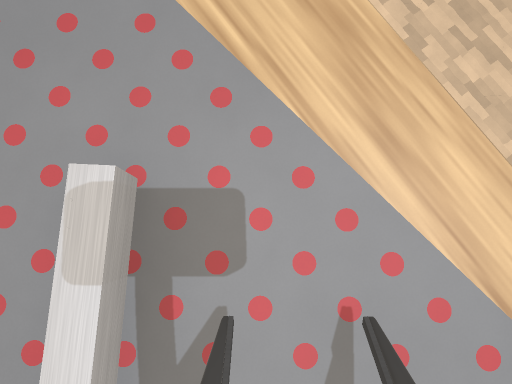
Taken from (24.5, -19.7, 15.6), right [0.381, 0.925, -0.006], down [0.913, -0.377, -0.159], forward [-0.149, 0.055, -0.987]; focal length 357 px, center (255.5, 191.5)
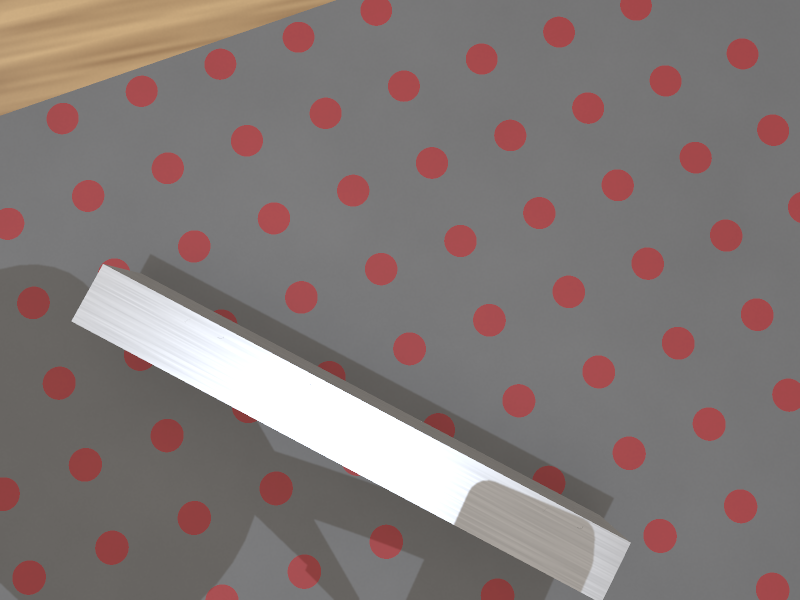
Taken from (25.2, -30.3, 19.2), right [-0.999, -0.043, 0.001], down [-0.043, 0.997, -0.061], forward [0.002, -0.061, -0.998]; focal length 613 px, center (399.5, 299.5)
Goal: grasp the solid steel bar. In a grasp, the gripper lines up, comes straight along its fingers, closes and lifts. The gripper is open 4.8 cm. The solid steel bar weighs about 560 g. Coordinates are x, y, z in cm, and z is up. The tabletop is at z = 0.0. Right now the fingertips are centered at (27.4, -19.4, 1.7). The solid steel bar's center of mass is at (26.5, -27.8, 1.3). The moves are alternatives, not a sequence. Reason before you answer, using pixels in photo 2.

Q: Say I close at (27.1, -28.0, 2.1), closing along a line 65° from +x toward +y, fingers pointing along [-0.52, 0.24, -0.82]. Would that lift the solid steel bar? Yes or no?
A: Open fingertips: (284, 497) and (365, 341)
Their height above the table: 2.1 cm
Way in: clear.
The fingers overlap it by 0.7 cm from their tips.
Width at the pads: 1.7 cm
Once gripped, the pads press on it head-on.
Weight: about 560 g
Center of mass: (351, 424)
The pads can hold that.
Answer: Yes

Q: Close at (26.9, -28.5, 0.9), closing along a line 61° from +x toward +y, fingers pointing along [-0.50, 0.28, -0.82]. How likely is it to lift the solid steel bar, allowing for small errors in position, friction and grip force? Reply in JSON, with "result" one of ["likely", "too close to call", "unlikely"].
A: Open fingertips: (297, 468) and (382, 329)
Their height above the table: 0.9 cm
Way in: clear.
The fingers overlap it by 2.1 cm from their tips.
Width at the pads: 1.8 cm
Once gripped, the pads press on it head-on.
Weight: about 560 g
Center of mass: (351, 424)
The pads can hold that.
Answer: {"result": "likely"}
